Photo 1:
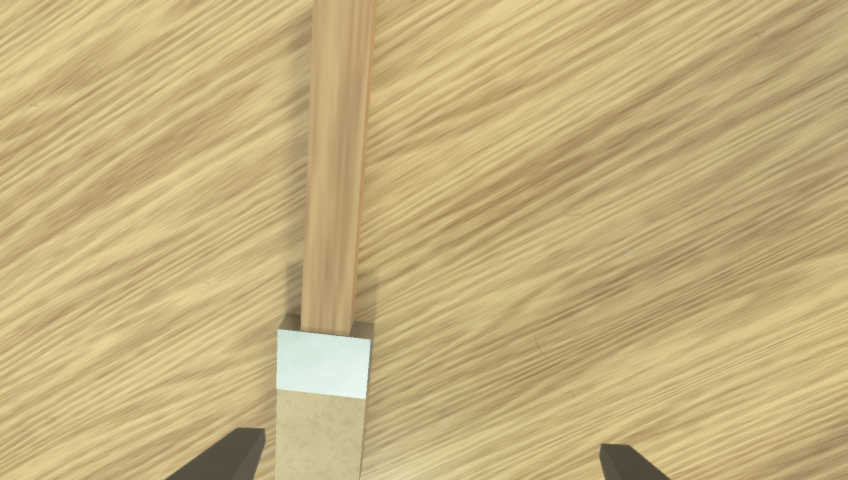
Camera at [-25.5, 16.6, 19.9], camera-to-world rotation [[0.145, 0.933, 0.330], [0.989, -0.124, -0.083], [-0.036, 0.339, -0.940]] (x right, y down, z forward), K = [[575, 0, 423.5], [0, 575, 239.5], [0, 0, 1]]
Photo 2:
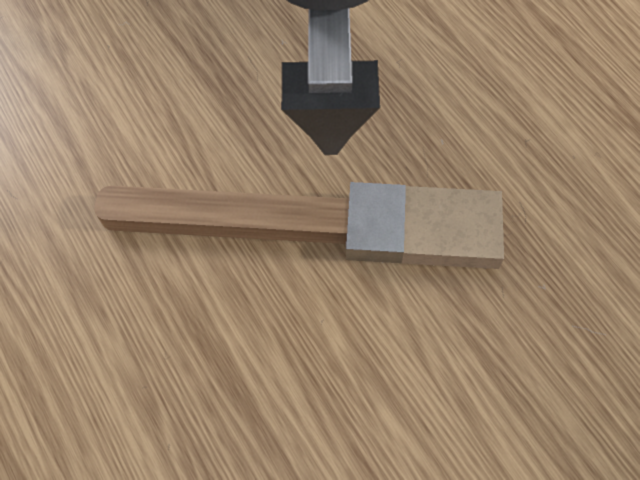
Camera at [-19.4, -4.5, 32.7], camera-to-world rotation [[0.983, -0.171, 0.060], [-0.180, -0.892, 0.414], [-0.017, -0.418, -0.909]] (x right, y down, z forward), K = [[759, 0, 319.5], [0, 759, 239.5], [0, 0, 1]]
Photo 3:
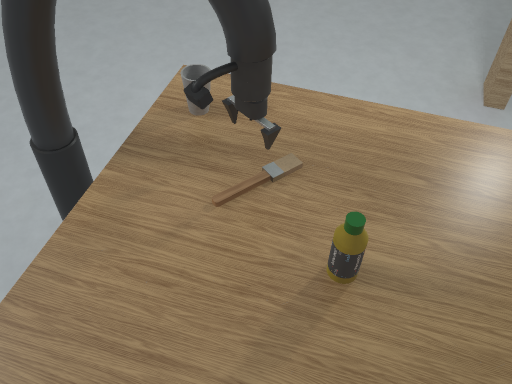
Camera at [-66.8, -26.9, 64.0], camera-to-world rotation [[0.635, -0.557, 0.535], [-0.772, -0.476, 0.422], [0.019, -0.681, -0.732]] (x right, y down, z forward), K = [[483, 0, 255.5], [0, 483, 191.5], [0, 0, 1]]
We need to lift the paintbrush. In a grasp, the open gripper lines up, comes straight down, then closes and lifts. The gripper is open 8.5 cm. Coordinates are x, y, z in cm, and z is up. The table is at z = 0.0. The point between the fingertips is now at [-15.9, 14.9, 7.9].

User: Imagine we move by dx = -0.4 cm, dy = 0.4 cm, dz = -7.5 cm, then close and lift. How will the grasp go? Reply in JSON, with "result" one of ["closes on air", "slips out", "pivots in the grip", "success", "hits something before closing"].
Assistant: {"result": "hits something before closing"}
